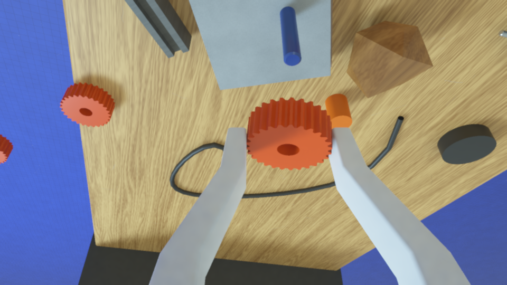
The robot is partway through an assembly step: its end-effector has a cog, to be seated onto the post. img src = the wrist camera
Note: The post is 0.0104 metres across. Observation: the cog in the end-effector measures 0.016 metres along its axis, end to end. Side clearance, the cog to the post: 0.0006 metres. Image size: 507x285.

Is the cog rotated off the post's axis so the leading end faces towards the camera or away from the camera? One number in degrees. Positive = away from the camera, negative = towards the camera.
-4
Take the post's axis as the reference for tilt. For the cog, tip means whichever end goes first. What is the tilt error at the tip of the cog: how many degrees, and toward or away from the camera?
4° toward the camera
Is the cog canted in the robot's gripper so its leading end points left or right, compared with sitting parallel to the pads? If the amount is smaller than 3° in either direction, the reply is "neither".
right
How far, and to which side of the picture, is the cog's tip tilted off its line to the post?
6° to the right
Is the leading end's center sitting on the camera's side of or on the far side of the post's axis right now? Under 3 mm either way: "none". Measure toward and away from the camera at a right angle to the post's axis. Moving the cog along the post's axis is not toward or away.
far side
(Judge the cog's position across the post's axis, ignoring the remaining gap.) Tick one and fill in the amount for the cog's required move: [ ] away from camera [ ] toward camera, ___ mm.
Toward camera, 11 mm
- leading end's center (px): [289, 123]
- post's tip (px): [292, 60]
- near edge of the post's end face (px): [292, 54]
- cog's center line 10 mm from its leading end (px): [288, 139]
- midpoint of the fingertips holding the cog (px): [288, 140]
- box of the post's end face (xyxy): [285, 54, 299, 65]
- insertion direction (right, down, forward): [0.00, -0.79, 0.61]
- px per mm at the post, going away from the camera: 1.4
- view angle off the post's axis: 40°
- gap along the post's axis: 38 mm
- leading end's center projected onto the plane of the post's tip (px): [285, 75]
